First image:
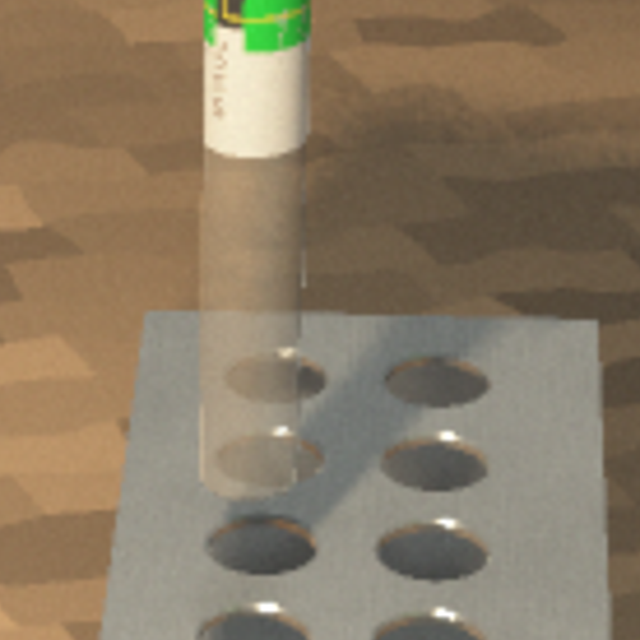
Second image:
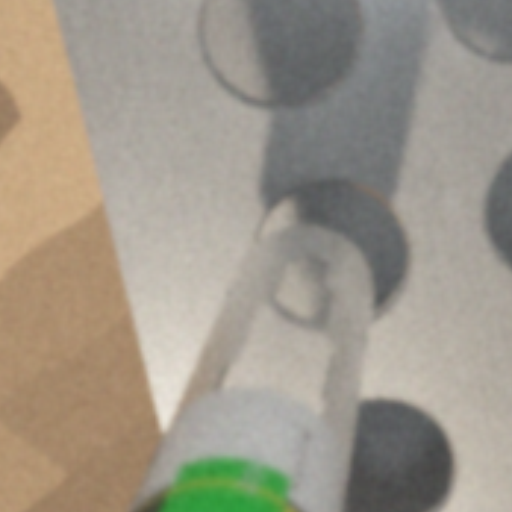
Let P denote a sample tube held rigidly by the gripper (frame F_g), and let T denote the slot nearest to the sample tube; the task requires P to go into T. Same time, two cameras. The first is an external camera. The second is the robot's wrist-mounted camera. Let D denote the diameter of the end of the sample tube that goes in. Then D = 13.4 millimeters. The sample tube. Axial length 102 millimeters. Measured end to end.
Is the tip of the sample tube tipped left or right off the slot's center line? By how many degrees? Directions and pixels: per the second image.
Right, 2°

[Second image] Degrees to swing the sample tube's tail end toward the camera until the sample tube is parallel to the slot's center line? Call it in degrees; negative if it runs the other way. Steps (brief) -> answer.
If it were straight, the sample tube would be seen about 18° from end-on
It's seen about 16° from end-on
Its tail end leans 18 - 16 = 2° toward the camera, so its tip points away from the camera
Answer: -2
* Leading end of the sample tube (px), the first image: [248, 482]
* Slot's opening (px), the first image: [262, 543]
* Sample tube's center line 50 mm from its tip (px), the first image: [254, 141]
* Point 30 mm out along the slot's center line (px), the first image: [271, 354]
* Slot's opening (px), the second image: [332, 257]
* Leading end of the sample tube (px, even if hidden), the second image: [305, 290]
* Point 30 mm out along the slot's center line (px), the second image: [323, 361]
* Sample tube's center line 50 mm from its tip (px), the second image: [250, 476]
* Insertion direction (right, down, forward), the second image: [-0.07, -0.25, 0.97]
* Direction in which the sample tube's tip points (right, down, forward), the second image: [-0.03, -0.19, 0.98]
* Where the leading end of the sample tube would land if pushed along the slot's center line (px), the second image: [308, 259]
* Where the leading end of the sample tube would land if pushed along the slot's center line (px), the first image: [245, 542]
